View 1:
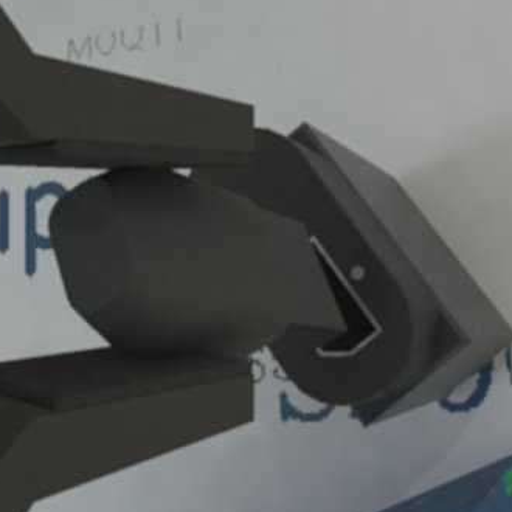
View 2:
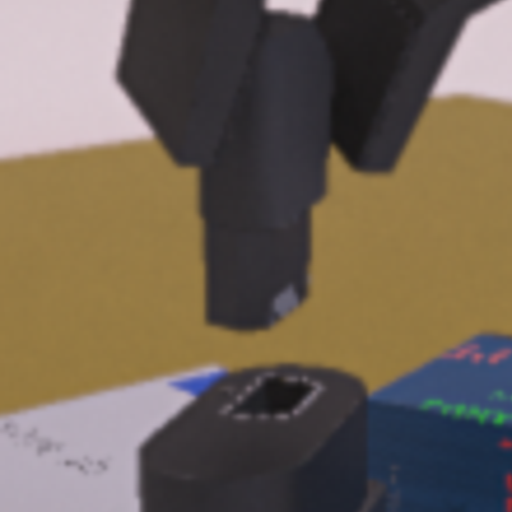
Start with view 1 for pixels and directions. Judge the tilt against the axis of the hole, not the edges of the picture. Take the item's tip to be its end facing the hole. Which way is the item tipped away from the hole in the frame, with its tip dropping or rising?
dropping
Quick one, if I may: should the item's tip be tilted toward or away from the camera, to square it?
Away
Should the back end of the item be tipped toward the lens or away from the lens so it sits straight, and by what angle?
Toward the lens, 9°
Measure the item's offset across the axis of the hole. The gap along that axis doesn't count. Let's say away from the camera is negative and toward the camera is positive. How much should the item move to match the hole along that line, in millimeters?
-1.5 mm
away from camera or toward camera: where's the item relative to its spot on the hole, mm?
toward camera, 1.5 mm
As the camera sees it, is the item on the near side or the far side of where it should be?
the near side
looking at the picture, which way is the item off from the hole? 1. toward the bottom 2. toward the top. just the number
2
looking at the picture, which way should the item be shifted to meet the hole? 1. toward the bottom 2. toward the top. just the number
1
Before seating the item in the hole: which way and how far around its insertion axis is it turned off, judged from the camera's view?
clockwise 10°
